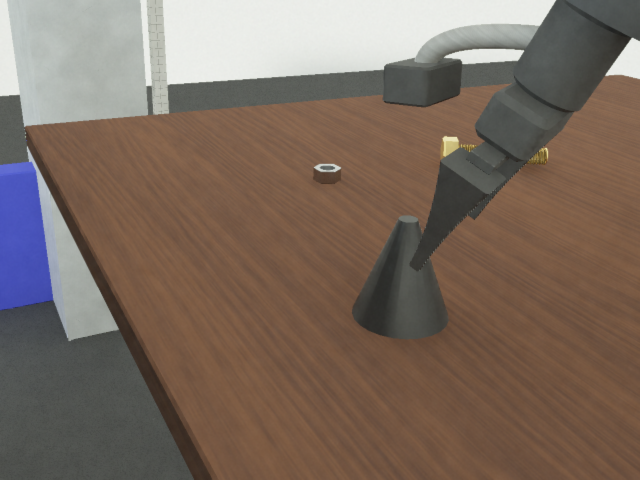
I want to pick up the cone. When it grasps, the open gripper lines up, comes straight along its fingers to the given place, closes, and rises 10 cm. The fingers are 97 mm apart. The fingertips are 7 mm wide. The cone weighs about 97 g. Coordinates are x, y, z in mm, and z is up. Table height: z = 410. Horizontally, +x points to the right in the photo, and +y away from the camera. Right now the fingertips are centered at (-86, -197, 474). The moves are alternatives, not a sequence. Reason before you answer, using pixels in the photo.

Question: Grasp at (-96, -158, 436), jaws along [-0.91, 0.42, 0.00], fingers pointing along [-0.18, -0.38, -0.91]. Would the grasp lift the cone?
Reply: Open fingertips: (355, 253) and (483, 281)
Their height above the table: 26 mm
Way in: clear.
Between the pads: nothing. They close 1 mm short of it.
Answer: No.

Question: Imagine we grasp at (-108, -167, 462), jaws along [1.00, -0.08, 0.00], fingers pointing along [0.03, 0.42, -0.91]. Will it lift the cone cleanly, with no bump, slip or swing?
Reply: Open fingertips: (335, 234) and (474, 242)
Their height above the table: 52 mm
Way in: clear.
The fingers overlap it by 24 mm from their tips.
They meet a corner or a slope.
That's too steep for friction to hold.
Answer: No

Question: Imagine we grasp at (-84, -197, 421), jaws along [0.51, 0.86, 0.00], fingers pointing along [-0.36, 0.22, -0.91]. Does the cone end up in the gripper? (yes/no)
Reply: Open fingertips: (410, 342) and (464, 283)
Their height above the table: 11 mm
Way in: clear.
The fingers overlap it by 5 mm from their tips.
They only catch its edge, so the first finger pushes it aside.
Answer: no

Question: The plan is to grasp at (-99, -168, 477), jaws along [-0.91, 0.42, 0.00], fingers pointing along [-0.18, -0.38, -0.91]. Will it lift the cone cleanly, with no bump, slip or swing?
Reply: Open fingertips: (354, 206) and (489, 232)
Their height above the table: 67 mm
Way in: clear.
Between the pads: nothing. They close 8 mm short of it.
Answer: No.

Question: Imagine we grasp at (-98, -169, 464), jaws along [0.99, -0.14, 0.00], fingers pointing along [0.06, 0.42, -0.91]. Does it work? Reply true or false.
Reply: Open fingertips: (349, 230) and (489, 242)
Their height above the table: 54 mm
Way in: clear.
The fingers overlap it by 22 mm from their tips.
They only catch its edge, so the first finger pushes it aside.
Answer: false
